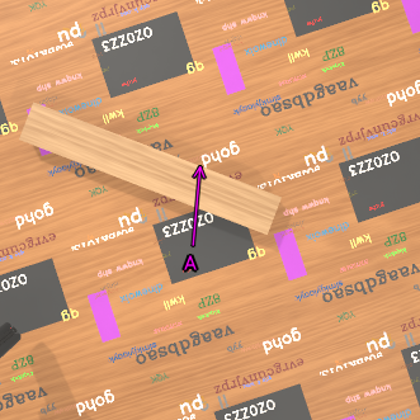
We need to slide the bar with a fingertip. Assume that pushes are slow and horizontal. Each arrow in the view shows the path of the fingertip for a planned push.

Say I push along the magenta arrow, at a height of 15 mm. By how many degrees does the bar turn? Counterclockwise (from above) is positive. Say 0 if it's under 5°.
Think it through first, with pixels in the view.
The push goes from (193, 245) to (200, 167).
In the view, it goes mostly up.
The center of mass is at (151, 168).
The push's line passes right of the center of mass.
Pushing up, right of the center of mass, turns it counterclockwise.
Answer: 21
